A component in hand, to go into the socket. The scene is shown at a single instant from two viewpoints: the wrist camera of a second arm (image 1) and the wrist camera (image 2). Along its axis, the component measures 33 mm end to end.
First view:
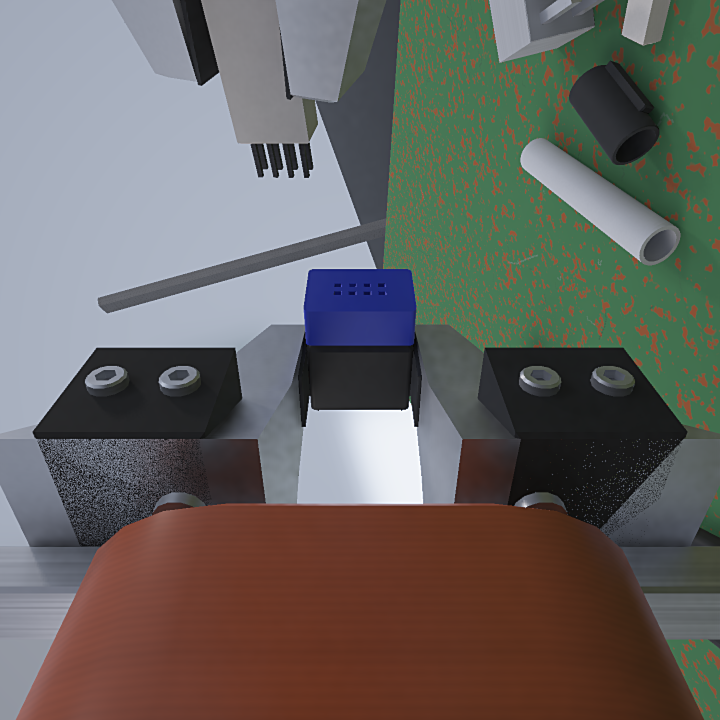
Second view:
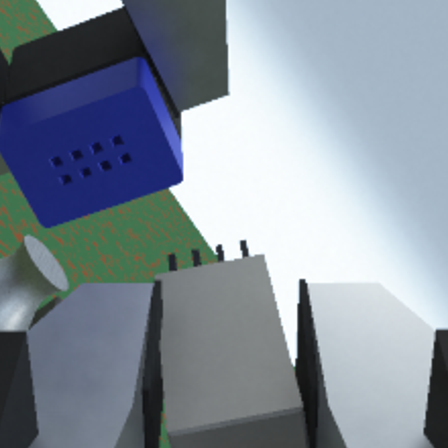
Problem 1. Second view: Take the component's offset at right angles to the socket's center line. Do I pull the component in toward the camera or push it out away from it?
Pull it in toward the camera, 1.0 mm.

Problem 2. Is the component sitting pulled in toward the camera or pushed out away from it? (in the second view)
Pushed out away from the camera, 1.0 mm.

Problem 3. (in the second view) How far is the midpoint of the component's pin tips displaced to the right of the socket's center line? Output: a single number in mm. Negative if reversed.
13.2

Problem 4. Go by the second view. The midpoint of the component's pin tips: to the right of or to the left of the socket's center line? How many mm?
13.2 mm right

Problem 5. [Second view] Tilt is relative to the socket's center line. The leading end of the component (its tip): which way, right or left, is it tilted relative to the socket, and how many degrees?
Left, 2°

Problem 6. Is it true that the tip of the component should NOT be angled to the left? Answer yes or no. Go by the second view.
yes

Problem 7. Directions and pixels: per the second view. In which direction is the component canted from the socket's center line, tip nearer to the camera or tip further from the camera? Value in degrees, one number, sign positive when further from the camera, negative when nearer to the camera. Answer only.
9

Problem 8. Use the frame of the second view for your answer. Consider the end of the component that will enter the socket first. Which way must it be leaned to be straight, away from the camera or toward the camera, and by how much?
Toward the camera, 9°

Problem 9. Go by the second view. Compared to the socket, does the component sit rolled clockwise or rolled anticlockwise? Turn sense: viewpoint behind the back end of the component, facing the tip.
Clockwise

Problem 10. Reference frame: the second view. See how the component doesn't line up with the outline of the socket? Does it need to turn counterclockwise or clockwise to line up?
counterclockwise

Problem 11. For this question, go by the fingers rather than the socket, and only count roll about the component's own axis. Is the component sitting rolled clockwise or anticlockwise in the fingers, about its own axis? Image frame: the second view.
Anticlockwise
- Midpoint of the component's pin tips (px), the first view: (286, 172)
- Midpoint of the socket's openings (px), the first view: (359, 288)
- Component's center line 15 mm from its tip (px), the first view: (266, 73)
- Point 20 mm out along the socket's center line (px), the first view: (359, 175)
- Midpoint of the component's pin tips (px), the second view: (209, 260)
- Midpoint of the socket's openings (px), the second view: (90, 160)
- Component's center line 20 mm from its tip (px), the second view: (226, 362)
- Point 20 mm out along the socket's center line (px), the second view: (83, 262)
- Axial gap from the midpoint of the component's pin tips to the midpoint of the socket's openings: 18.1 mm
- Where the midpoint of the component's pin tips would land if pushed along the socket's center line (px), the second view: (203, 169)
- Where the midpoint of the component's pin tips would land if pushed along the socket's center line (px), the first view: (294, 271)
